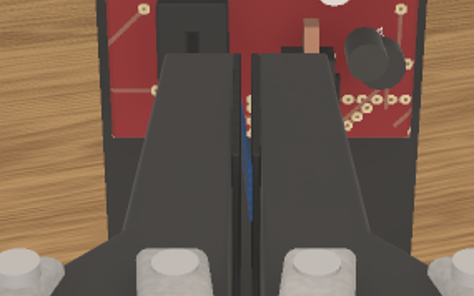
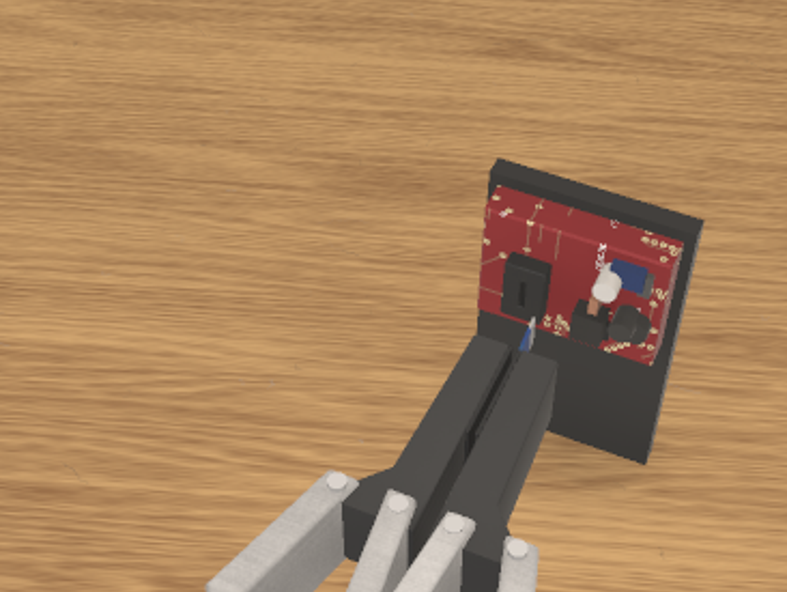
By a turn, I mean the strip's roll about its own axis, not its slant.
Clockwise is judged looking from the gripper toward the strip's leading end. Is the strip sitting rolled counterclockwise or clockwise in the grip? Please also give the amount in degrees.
counterclockwise, 2 degrees

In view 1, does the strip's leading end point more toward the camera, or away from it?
away

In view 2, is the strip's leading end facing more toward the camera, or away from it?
away
